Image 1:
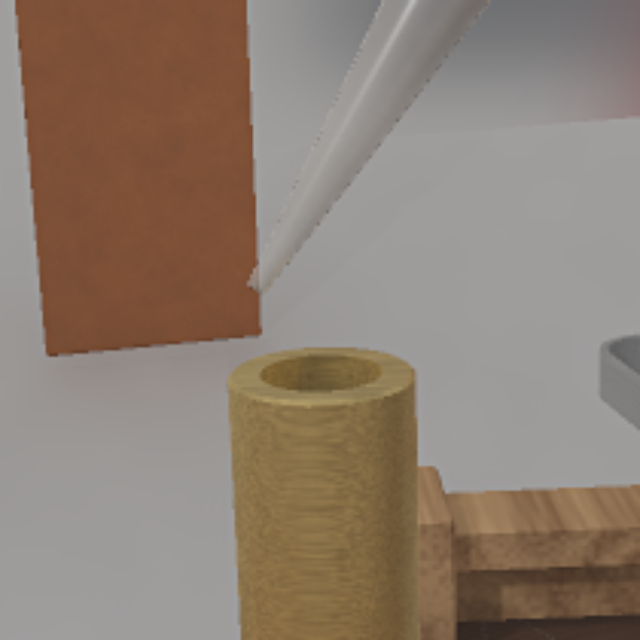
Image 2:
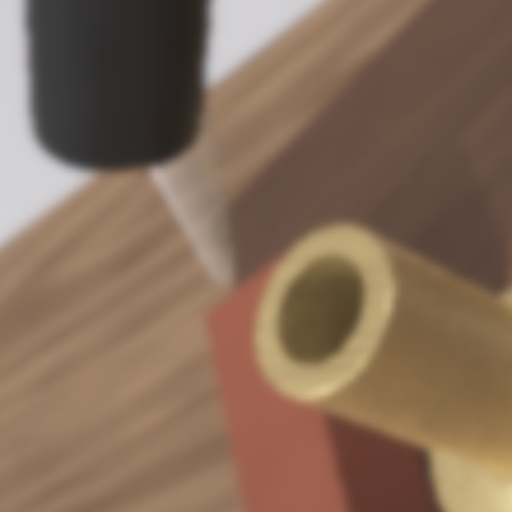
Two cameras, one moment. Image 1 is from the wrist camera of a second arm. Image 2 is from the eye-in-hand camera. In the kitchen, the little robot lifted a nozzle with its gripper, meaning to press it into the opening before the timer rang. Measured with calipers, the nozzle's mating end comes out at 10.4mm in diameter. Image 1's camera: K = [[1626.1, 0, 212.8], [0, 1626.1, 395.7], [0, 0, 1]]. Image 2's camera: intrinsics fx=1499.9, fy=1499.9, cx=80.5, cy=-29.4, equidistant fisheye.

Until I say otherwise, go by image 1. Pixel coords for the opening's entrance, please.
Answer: x=321, y=372

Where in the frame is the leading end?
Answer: x=256, y=289

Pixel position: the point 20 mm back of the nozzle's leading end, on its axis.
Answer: x=356, y=125

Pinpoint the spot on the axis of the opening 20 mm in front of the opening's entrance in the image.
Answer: x=314, y=184

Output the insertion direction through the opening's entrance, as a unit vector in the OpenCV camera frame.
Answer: [0.05, 0.95, 0.31]

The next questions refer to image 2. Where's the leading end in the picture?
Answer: x=223, y=275

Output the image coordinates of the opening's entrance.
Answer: x=319, y=309

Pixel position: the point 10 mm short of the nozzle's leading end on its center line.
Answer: x=206, y=224

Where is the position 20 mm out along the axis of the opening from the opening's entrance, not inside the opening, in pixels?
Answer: x=187, y=249

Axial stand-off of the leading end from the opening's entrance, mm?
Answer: 8 mm

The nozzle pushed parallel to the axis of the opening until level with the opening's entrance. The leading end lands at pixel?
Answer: x=276, y=299

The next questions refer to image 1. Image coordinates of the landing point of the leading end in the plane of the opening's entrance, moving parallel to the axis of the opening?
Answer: x=259, y=366

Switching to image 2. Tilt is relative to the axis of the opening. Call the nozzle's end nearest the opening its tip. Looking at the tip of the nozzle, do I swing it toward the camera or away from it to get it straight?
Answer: Toward

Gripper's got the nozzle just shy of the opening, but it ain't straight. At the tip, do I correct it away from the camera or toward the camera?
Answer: Toward

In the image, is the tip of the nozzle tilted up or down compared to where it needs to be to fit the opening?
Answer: down

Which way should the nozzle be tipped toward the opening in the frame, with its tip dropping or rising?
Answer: rising

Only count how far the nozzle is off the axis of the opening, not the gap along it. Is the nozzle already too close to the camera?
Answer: No

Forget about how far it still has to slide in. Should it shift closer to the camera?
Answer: Yes

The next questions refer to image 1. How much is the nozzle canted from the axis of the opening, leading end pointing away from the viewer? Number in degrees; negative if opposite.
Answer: -8

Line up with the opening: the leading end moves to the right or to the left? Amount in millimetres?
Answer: 7 mm right
